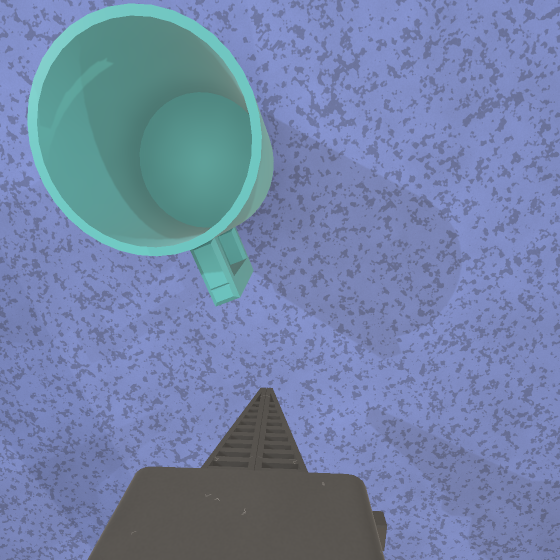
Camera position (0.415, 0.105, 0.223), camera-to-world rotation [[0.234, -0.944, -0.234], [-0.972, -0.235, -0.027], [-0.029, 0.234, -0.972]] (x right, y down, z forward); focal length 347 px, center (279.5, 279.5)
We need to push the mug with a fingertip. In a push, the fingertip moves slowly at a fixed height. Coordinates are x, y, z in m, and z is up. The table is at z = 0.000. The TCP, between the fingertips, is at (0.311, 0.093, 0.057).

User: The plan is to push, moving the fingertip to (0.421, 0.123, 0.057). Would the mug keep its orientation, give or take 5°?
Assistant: No

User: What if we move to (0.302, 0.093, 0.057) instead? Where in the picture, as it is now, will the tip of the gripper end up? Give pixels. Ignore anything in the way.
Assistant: (261, 409)

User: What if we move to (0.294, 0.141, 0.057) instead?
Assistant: (172, 403)
